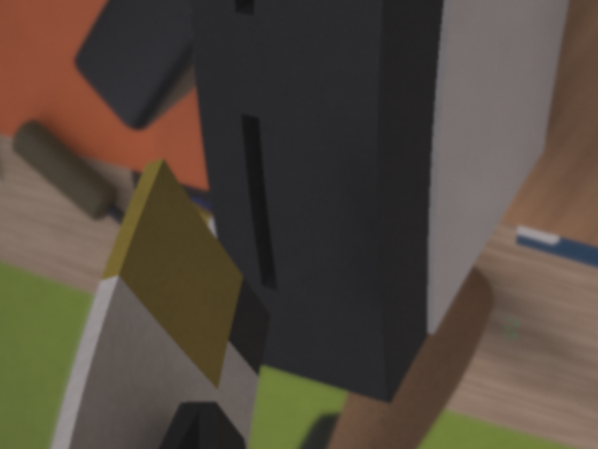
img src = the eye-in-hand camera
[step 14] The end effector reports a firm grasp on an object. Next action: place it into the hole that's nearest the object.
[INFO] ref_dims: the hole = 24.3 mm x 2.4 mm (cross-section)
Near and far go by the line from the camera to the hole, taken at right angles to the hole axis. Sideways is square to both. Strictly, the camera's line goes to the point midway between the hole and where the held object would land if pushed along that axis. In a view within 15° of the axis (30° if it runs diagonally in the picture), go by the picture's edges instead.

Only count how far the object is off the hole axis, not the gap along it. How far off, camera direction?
4.9 mm too close to the camera.

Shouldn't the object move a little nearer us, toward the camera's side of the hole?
No

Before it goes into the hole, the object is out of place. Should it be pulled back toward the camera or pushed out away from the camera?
Pushed out

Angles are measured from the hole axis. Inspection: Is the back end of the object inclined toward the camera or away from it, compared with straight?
The back end is inclined 6.1° toward the camera.

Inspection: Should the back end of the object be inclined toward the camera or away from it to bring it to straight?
The back end should be inclined 6.1° away from the camera.

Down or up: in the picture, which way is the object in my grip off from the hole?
up

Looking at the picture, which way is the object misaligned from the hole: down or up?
Up

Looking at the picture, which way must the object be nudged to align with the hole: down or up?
Down

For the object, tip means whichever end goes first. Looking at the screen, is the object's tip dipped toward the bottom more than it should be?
No

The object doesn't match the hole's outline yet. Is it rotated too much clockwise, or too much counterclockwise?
It's rotated too much counterclockwise.

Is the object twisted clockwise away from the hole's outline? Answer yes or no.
No
